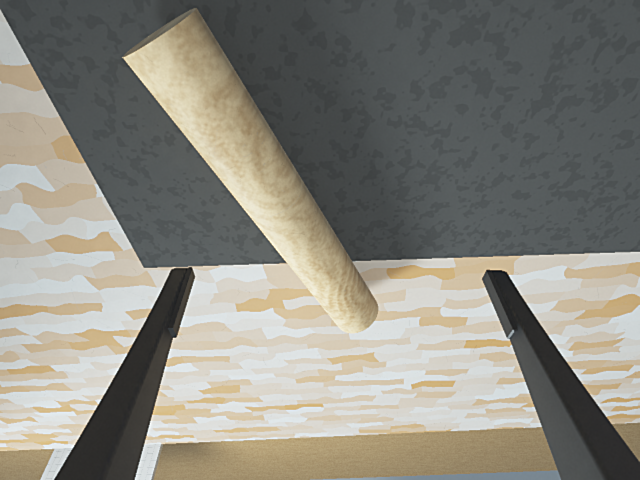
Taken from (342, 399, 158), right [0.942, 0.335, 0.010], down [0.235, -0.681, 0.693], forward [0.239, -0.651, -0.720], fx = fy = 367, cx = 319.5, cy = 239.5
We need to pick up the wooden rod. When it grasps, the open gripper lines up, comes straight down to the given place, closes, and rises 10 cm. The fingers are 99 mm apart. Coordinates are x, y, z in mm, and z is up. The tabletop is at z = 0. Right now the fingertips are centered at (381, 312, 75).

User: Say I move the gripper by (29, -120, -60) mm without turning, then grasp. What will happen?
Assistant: The fingers miss it, and close on air.
